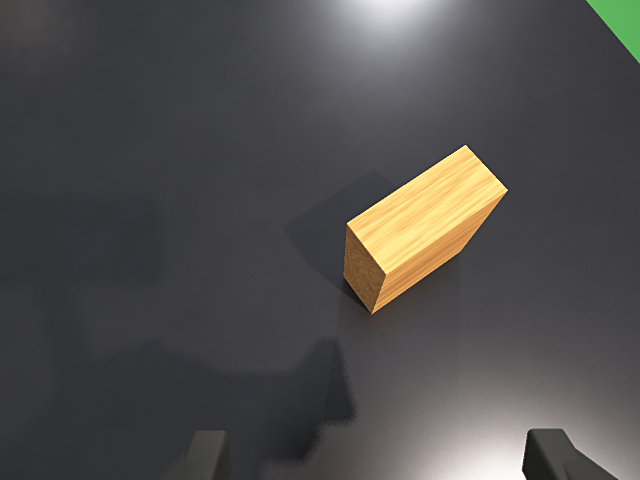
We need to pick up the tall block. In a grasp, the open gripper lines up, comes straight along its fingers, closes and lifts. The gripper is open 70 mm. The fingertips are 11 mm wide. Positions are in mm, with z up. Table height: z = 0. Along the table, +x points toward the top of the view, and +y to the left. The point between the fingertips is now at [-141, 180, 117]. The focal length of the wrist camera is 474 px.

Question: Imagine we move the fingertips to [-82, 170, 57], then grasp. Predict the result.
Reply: It slips out as the fingers close.
